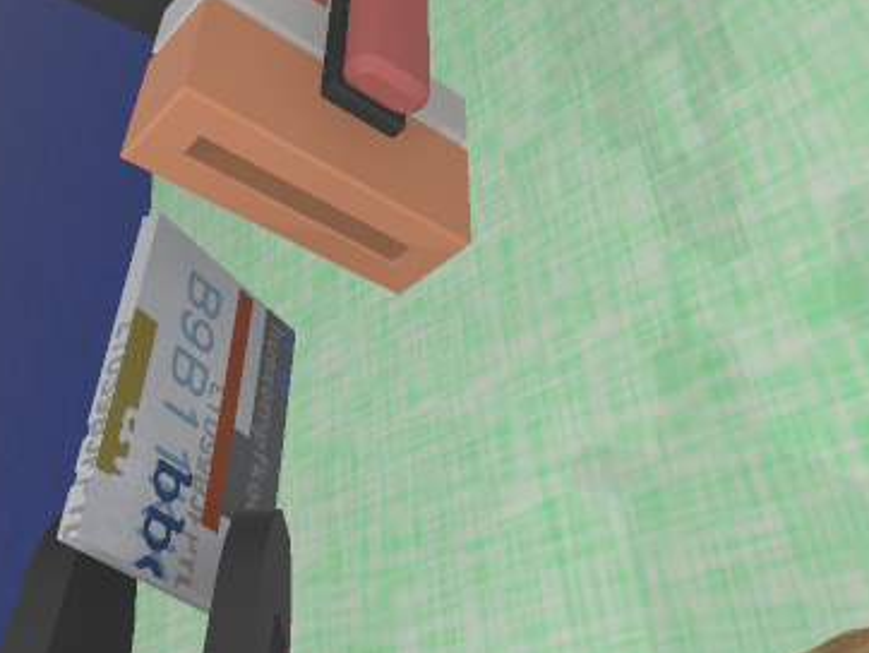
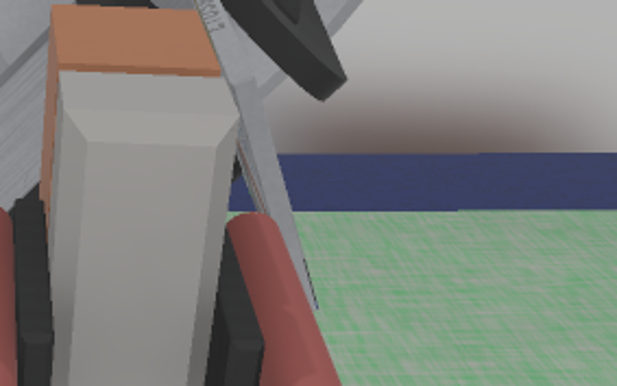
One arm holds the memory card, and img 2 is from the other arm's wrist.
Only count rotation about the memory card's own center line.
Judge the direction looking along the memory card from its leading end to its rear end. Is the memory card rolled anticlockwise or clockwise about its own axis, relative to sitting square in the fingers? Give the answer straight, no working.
clockwise
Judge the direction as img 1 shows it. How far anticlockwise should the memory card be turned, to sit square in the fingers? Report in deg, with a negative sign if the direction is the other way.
-28
